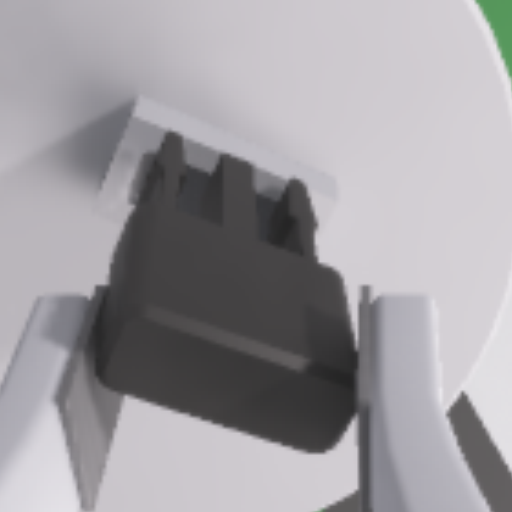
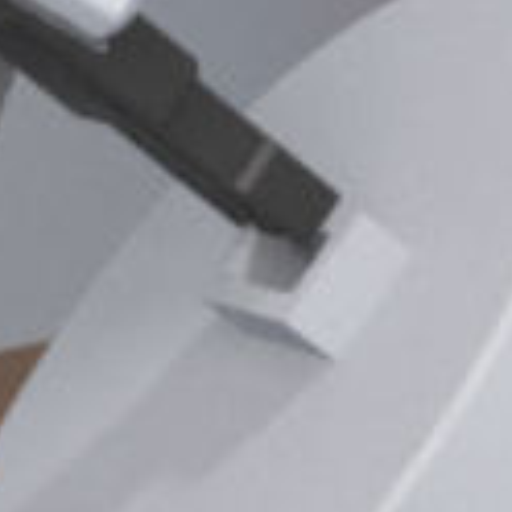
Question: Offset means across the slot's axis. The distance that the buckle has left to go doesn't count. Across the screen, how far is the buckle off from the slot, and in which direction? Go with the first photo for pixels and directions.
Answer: 1 mm to the right
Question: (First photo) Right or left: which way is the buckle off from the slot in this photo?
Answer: It's off to the right.
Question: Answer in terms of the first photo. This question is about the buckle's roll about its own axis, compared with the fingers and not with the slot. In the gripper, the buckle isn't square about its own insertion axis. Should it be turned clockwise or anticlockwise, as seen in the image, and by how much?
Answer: anticlockwise, 27°
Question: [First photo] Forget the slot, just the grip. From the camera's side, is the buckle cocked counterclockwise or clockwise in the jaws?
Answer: clockwise
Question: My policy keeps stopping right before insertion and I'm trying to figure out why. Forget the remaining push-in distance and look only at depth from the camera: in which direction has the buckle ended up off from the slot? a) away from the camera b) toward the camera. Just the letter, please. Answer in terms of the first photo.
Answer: b
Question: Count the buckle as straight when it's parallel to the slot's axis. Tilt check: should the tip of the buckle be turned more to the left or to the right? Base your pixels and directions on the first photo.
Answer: right
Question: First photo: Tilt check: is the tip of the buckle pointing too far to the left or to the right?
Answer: left
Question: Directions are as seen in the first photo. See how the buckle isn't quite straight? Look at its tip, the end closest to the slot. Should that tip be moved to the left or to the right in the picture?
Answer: Right
